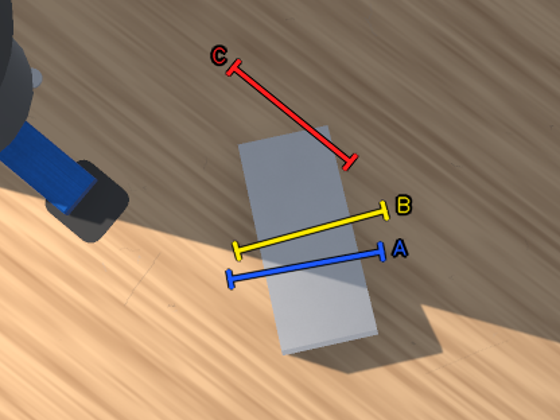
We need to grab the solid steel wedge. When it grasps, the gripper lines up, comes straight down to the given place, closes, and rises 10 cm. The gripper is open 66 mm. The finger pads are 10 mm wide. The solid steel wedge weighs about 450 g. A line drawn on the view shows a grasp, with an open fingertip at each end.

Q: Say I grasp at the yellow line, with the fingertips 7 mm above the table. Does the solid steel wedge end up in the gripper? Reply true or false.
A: true
